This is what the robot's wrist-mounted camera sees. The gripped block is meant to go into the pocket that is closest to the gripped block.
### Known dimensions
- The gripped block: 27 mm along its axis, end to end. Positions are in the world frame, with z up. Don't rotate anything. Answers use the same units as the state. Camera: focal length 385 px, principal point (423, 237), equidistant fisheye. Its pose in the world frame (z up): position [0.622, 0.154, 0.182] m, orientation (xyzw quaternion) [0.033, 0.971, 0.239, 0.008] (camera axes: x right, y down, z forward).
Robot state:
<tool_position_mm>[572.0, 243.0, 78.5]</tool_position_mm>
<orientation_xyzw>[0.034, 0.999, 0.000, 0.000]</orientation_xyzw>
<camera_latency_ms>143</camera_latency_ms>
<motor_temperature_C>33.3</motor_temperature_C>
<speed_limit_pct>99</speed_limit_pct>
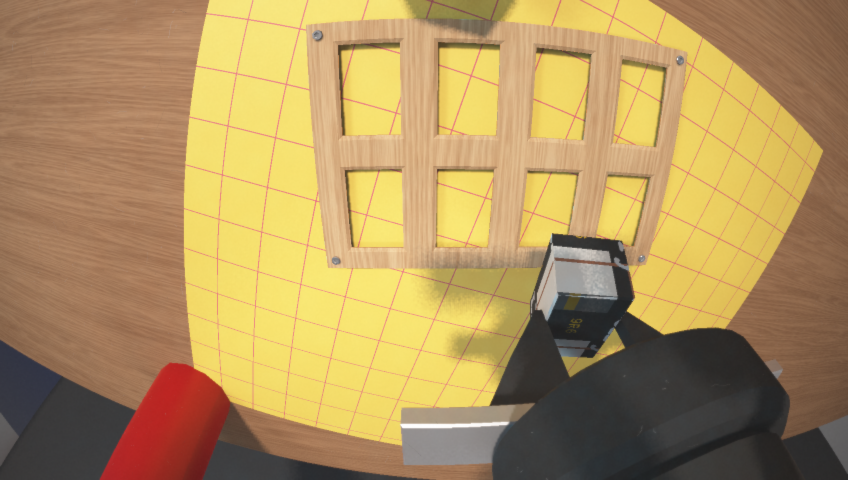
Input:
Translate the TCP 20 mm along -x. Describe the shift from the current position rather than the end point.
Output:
[-20.0, 0.0, 0.0]
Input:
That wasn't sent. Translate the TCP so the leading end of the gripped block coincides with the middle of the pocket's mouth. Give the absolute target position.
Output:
[565.8, 241.5, 23.5]
